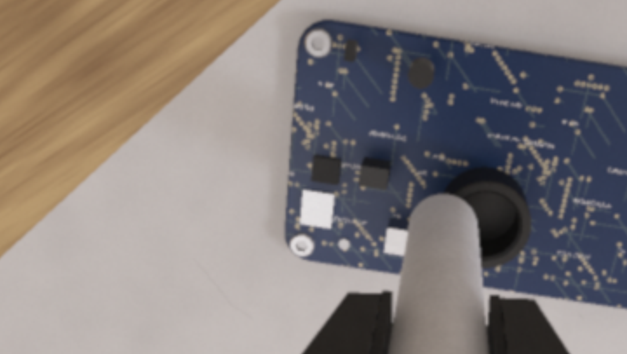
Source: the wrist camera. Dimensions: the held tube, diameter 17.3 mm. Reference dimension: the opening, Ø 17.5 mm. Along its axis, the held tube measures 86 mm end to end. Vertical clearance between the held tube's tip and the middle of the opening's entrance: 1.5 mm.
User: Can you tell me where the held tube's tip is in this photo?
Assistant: [443, 227]
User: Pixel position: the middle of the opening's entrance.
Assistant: [485, 226]
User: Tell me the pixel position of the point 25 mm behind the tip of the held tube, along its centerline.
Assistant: [441, 265]
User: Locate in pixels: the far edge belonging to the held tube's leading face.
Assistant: [444, 258]
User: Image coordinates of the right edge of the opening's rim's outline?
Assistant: [519, 225]
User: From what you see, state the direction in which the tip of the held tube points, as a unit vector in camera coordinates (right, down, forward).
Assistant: [0.04, -0.42, 0.91]
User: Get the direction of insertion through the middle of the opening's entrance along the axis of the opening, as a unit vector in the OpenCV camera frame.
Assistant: [0.05, -0.44, 0.90]
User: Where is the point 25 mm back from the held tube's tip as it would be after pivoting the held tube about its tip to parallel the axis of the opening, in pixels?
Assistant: [441, 267]
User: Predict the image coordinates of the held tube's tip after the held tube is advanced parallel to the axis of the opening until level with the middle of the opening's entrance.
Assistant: [443, 225]
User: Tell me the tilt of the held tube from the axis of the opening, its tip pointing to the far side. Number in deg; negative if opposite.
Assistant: 1
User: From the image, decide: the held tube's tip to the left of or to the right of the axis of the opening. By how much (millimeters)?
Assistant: left, 11 mm
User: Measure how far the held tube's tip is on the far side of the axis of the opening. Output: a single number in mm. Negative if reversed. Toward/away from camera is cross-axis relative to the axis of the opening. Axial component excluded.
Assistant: -1
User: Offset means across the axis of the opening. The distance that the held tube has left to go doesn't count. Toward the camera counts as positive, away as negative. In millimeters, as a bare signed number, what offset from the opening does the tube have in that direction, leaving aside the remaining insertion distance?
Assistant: 1
